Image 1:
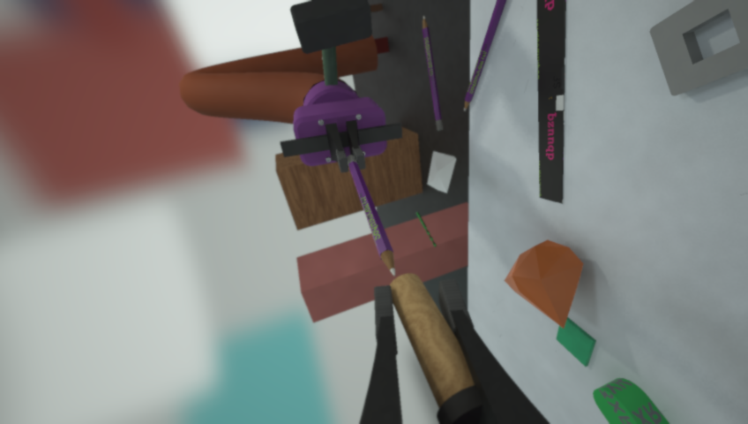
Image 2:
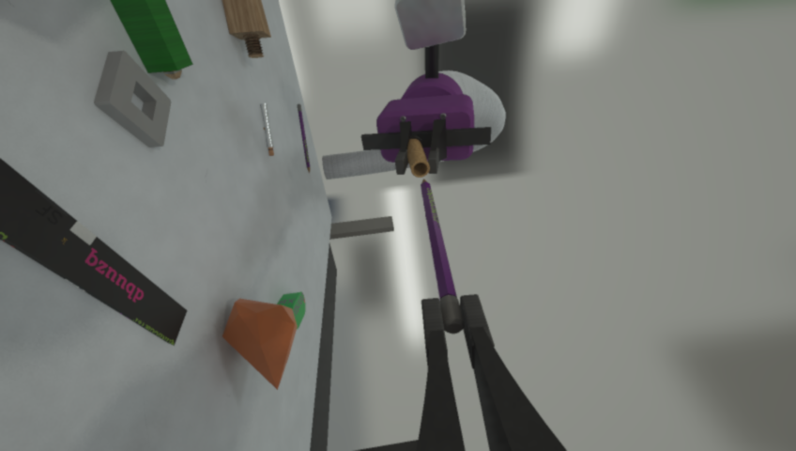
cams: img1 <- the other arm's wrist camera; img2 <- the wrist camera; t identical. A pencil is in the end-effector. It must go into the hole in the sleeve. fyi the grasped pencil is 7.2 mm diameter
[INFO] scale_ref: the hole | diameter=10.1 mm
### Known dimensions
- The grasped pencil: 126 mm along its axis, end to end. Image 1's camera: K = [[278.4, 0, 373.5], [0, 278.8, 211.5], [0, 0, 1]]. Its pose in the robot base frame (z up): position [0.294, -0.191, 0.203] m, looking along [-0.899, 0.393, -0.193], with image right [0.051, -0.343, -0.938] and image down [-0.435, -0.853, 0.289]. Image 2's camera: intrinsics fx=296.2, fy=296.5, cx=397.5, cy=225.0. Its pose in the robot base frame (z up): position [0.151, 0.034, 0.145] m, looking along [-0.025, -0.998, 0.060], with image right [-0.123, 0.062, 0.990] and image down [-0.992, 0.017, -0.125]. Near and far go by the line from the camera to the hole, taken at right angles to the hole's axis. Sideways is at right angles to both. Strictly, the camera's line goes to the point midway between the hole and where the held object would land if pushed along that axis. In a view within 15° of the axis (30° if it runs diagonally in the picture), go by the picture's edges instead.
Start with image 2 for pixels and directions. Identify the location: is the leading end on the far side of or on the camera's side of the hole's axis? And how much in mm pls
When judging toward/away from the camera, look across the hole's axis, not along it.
far side, 3 mm
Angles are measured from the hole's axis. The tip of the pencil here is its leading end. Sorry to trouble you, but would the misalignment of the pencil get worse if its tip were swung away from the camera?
Yes
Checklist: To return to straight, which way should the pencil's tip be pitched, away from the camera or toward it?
The tip should be pitched 5° toward the camera.
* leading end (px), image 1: [394, 275]
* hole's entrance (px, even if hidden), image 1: [404, 286]
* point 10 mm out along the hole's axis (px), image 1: [395, 269]
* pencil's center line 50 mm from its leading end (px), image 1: [370, 211]
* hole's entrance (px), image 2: [420, 169]
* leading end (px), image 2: [423, 178]
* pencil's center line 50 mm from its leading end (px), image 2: [431, 214]
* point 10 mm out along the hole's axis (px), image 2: [422, 175]
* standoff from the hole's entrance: 10 mm
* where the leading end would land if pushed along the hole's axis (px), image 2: [421, 172]
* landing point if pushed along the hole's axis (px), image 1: [402, 291]
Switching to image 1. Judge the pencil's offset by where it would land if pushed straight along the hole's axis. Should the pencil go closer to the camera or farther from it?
Closer
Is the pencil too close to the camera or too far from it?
Too far
